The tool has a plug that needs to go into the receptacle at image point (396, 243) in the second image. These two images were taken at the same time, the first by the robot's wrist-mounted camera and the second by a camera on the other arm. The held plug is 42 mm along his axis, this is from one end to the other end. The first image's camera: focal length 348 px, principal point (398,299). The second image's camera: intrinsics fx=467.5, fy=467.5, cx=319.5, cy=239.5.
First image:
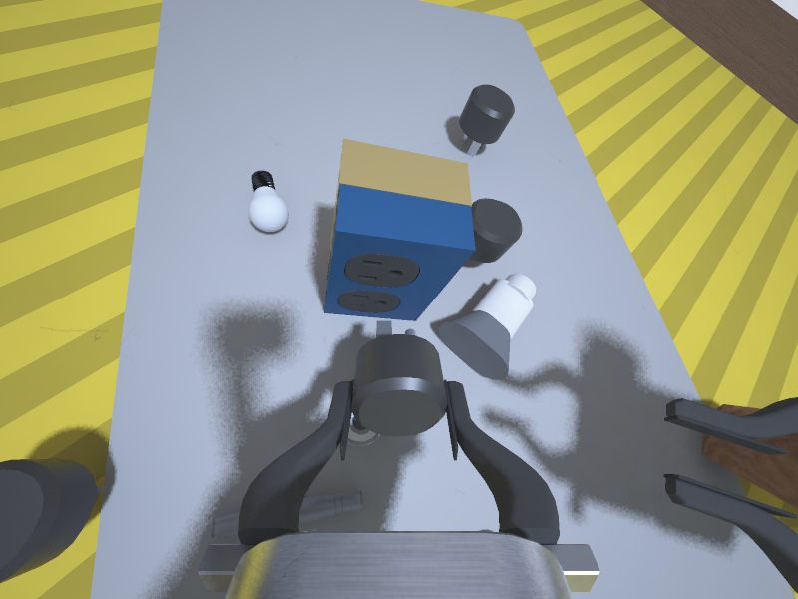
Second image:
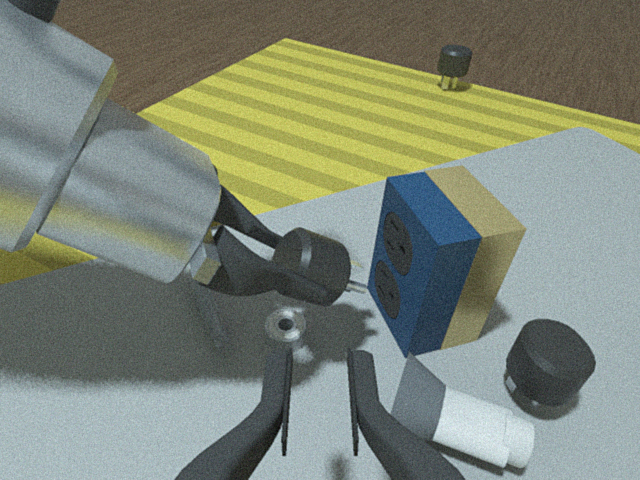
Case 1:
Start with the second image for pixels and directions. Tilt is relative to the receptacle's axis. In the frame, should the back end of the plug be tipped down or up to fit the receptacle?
down
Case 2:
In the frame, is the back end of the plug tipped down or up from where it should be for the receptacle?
up
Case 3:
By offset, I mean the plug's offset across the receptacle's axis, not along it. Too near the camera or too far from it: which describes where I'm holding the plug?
Too far from it.
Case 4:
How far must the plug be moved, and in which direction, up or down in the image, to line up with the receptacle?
15.4 mm up
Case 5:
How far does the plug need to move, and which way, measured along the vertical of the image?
15.4 mm toward the top
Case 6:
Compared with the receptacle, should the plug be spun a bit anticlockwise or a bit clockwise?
clockwise
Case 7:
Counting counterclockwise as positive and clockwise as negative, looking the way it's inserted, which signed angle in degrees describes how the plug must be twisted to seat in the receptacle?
-14°
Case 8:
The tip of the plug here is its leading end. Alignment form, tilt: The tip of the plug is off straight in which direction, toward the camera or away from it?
The tip is off straight by 20° away from the camera.
